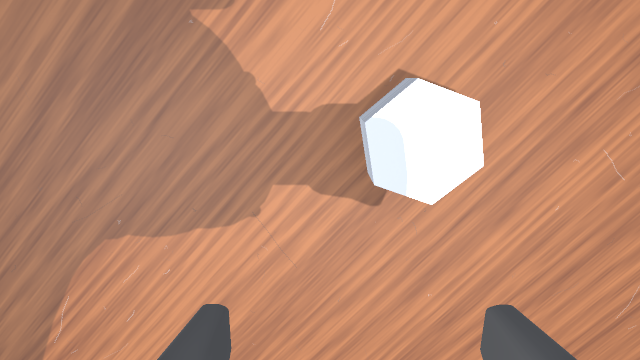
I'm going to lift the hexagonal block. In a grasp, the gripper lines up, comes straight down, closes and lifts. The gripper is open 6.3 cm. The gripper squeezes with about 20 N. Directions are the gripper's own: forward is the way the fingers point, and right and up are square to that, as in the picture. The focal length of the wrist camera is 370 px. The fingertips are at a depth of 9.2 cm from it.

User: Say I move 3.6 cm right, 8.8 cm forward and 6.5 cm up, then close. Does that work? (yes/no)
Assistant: no
